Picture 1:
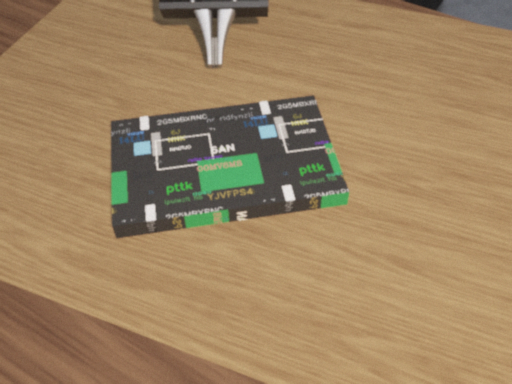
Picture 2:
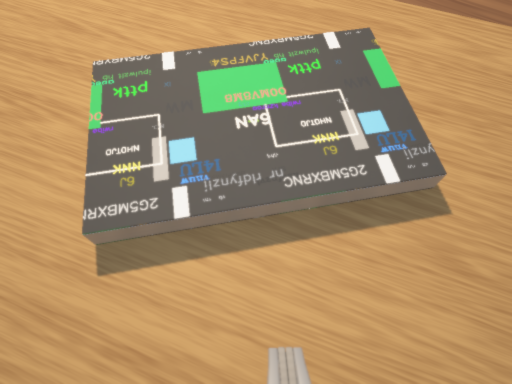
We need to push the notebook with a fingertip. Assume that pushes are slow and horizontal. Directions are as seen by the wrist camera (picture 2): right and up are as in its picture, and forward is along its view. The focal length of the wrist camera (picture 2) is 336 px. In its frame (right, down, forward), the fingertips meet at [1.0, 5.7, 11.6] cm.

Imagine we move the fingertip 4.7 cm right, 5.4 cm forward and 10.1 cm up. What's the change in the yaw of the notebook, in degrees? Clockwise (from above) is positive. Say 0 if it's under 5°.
-28
